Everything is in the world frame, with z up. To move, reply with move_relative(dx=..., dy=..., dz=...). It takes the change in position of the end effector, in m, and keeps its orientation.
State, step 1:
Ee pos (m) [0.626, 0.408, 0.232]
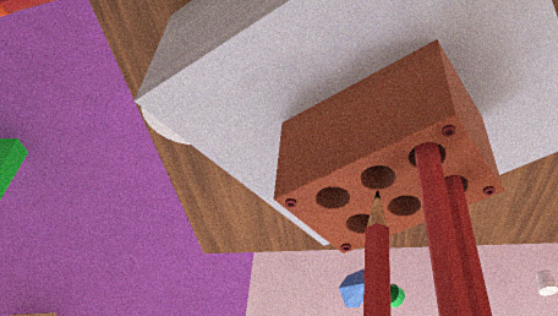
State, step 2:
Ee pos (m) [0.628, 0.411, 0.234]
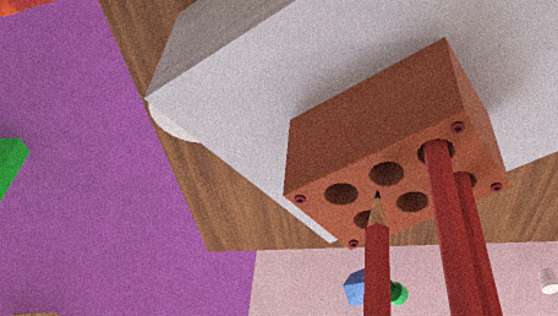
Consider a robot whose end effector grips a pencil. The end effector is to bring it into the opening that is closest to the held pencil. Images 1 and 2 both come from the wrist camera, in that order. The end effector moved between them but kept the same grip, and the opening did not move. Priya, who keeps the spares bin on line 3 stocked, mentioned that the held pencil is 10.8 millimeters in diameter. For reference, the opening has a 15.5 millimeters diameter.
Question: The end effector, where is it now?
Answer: [0.628, 0.411, 0.234]

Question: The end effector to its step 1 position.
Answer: move_relative(dx=-0.002, dy=-0.003, dz=-0.002)
